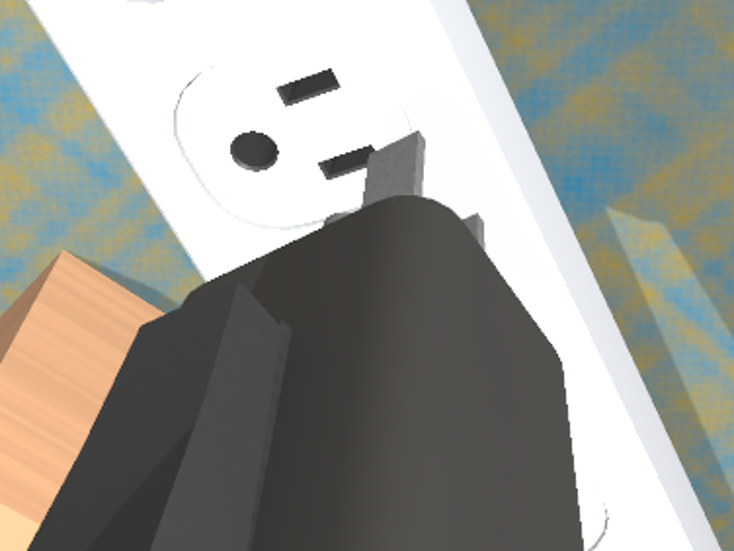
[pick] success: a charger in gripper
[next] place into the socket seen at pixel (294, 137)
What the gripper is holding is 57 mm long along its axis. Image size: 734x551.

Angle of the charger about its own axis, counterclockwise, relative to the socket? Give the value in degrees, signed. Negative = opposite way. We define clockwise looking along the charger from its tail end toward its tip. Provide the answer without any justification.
8

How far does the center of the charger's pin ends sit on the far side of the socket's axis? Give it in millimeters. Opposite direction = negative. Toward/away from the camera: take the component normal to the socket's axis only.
-8

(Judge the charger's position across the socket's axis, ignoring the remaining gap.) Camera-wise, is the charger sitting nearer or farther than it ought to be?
nearer
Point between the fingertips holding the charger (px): x=349, y=459
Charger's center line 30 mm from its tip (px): x=357, y=483
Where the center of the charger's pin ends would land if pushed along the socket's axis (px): x=398, y=108
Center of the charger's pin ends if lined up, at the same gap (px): x=266, y=237
